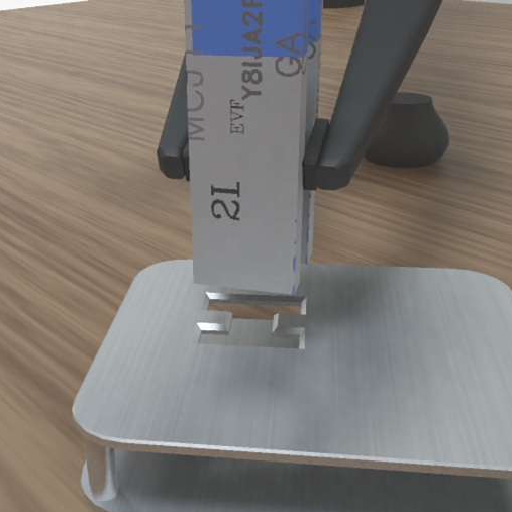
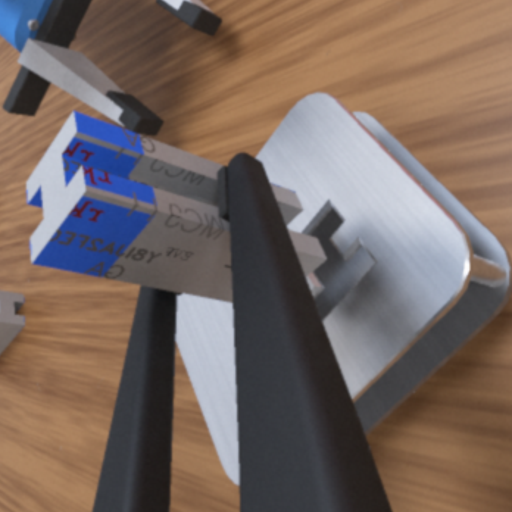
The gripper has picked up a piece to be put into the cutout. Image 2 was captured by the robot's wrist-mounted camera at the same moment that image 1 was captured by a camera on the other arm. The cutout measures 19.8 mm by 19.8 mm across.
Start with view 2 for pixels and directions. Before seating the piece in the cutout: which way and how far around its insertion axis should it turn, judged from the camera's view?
counterclockwise 9°
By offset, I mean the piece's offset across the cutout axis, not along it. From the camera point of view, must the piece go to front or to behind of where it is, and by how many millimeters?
To front, 1.4 mm
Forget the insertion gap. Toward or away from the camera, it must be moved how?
Toward the camera
